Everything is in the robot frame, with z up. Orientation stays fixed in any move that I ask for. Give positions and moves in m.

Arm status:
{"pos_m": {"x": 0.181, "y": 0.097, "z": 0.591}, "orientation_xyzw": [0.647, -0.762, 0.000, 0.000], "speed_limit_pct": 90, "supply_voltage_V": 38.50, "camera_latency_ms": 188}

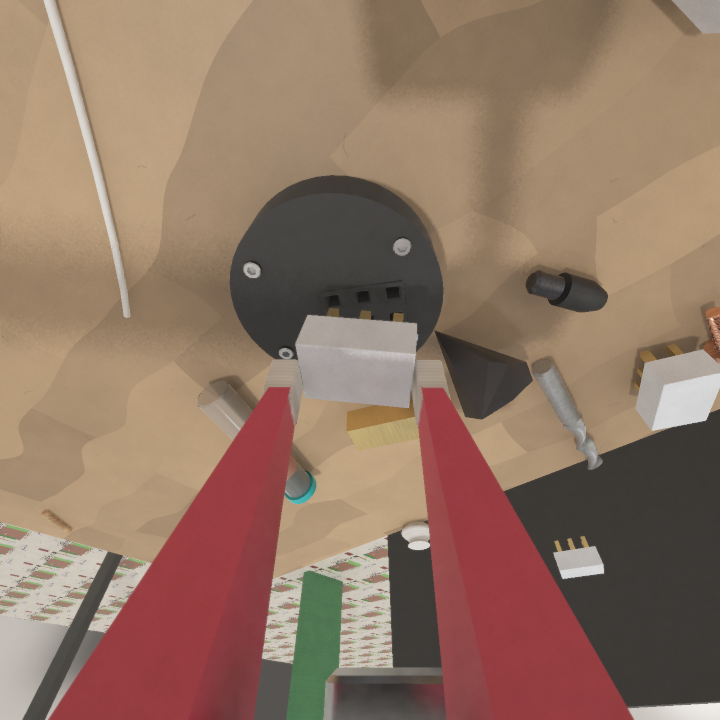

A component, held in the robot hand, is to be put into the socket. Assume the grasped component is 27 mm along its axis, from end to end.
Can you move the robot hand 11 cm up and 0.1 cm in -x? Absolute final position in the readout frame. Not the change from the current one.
{"x": 0.180, "y": 0.097, "z": 0.701}

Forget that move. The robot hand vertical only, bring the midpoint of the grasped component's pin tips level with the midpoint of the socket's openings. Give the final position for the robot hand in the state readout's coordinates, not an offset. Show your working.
Now at {"x": 0.181, "y": 0.097, "z": 0.591}
Move by {"x": 0.000, "y": 0.000, "z": -0.012}
x: 0.181 + 0.000 = 0.181
y: 0.097 + 0.000 = 0.097
z: 0.591 - 0.012 = 0.579
Answer: {"x": 0.181, "y": 0.097, "z": 0.579}

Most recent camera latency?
188 ms
